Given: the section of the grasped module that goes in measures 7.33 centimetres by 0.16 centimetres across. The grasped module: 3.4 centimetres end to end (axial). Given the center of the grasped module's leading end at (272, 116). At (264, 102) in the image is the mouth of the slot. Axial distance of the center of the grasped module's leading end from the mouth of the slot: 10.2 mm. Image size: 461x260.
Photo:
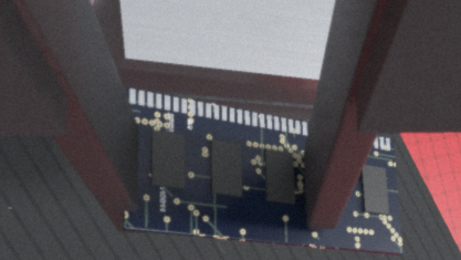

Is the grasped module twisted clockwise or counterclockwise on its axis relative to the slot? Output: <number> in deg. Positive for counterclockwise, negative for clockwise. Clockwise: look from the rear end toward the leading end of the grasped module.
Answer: 2

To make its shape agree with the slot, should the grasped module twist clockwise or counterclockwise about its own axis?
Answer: Clockwise

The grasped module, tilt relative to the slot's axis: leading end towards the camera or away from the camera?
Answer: Away

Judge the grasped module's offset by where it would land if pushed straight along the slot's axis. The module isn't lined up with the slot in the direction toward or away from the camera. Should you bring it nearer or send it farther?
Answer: Farther

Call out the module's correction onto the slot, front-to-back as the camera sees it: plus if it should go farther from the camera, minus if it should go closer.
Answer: +17.3 mm

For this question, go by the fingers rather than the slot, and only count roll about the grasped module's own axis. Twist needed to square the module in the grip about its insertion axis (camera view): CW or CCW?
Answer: CCW

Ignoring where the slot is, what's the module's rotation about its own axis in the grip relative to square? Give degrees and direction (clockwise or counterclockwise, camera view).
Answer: 22° clockwise

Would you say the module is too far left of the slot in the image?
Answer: No

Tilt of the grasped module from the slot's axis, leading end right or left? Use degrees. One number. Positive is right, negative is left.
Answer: 4

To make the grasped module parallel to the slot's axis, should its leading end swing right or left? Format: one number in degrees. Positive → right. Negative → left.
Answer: -4
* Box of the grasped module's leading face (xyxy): [132, 87, 388, 139]
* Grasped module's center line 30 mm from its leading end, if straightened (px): (285, 232)
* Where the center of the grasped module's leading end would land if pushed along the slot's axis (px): (268, 77)
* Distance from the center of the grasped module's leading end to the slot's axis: 17.4 mm
